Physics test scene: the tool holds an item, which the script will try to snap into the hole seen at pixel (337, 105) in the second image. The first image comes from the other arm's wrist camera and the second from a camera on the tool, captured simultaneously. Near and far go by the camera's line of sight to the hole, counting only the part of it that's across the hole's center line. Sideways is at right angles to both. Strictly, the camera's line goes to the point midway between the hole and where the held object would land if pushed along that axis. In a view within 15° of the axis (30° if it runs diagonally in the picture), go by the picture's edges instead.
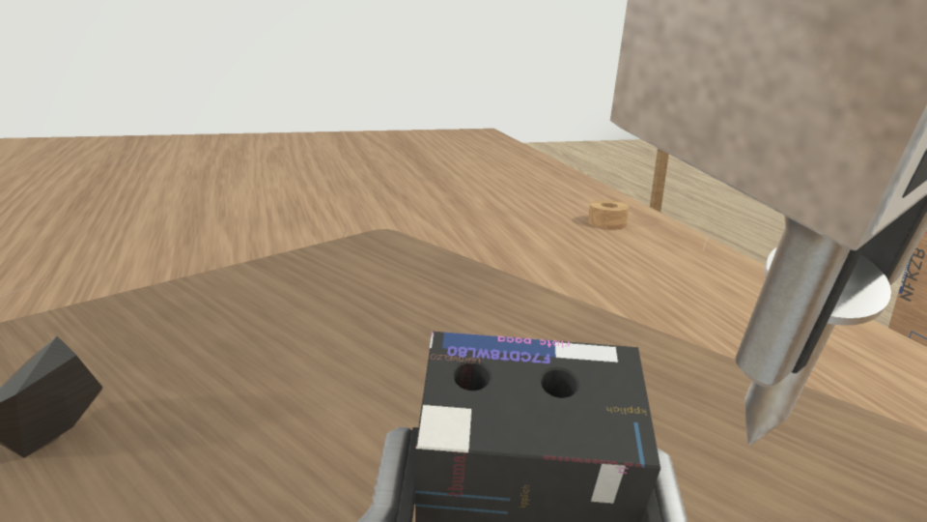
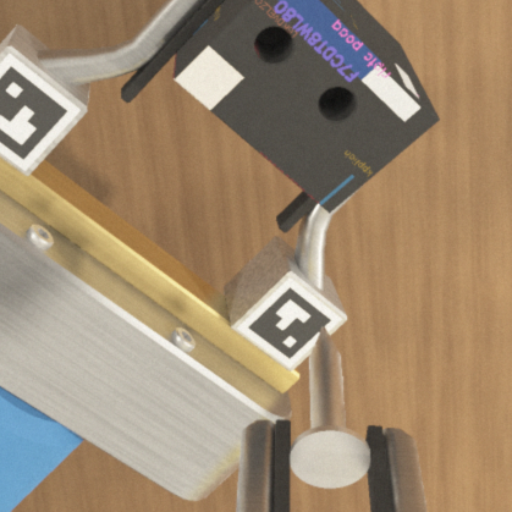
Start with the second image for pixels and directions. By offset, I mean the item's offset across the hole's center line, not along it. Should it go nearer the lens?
Yes
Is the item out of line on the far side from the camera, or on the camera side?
On the far side from the camera, 30.5 mm.
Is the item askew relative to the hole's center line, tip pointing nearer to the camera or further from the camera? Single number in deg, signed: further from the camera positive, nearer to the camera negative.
1
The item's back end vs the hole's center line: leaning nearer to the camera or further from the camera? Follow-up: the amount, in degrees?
nearer, 1°
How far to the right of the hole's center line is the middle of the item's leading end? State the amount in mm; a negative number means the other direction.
-10.2
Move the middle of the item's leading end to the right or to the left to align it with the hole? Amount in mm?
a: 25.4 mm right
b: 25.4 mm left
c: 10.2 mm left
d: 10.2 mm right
d
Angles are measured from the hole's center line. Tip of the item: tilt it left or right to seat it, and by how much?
Left by 4°
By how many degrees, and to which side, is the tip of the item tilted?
4° to the right
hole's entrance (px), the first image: [559, 382]
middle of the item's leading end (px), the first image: [750, 442]
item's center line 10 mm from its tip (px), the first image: [772, 393]
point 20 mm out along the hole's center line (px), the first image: [576, 296]
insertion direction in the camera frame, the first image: [-0.04, 0.78, 0.63]
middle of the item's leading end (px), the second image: [323, 328]
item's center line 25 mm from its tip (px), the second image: [329, 441]
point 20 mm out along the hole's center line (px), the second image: [353, 160]
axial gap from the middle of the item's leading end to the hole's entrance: 19.7 mm
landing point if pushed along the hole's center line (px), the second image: [312, 261]
